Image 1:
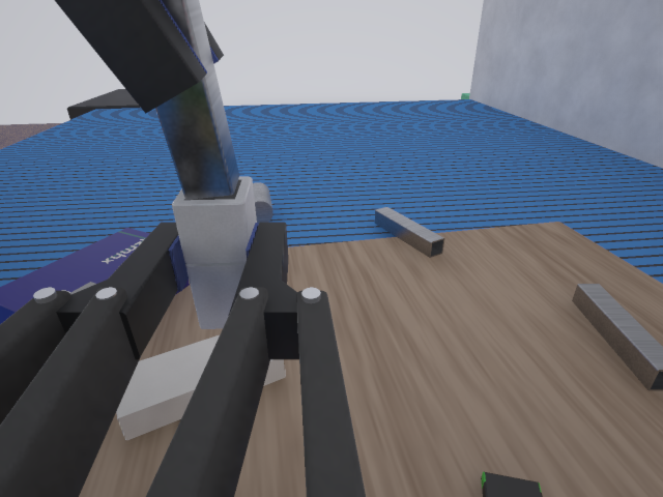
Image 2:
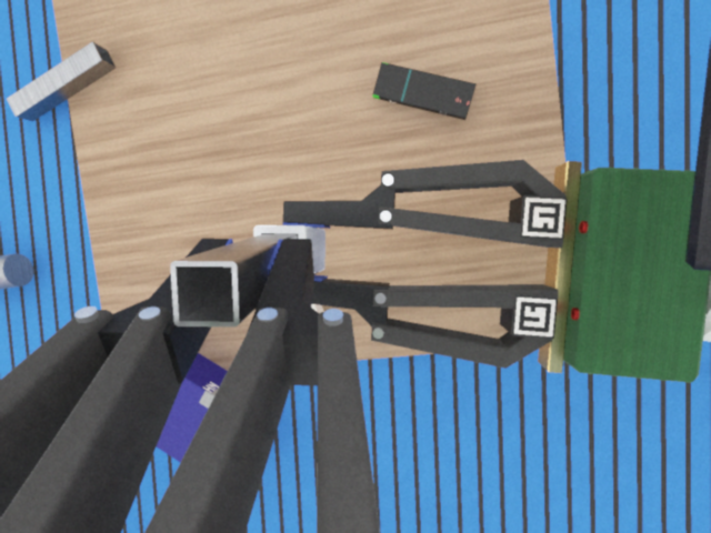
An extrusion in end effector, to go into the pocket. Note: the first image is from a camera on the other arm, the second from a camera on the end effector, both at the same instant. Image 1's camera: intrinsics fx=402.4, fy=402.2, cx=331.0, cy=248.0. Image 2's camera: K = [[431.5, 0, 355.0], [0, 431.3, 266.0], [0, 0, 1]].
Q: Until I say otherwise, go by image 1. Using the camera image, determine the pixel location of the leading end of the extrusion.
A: (213, 186)

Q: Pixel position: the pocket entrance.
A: (214, 189)

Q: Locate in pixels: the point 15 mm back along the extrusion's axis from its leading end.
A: (200, 140)

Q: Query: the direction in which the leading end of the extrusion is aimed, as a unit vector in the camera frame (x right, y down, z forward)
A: [0.08, 0.82, 0.57]

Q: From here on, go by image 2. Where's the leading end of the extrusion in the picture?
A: (279, 252)

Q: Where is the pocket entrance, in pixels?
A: (279, 252)

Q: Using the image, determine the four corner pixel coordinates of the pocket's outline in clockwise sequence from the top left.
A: (261, 233), (298, 233), (298, 271), (261, 270)

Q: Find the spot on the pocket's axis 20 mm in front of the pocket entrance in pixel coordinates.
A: (265, 254)

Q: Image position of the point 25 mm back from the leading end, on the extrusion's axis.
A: (263, 261)

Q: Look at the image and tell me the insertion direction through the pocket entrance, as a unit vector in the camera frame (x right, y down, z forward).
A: [0.09, -0.06, 0.99]

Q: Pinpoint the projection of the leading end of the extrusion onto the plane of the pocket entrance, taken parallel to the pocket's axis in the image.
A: (279, 252)

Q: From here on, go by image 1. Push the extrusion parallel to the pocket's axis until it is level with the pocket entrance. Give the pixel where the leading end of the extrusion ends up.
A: (214, 189)

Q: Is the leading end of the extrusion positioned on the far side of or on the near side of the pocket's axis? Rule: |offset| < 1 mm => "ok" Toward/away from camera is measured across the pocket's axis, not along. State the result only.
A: ok

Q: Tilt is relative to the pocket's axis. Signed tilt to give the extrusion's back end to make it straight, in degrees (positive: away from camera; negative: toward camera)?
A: +2°

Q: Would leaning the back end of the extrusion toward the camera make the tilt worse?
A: Yes

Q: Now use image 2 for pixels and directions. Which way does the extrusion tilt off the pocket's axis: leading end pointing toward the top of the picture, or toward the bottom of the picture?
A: up

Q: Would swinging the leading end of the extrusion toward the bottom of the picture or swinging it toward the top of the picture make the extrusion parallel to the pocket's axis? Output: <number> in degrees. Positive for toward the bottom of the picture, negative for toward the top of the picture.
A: 5

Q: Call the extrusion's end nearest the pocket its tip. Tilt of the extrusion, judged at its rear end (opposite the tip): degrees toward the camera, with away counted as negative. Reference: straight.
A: 2°
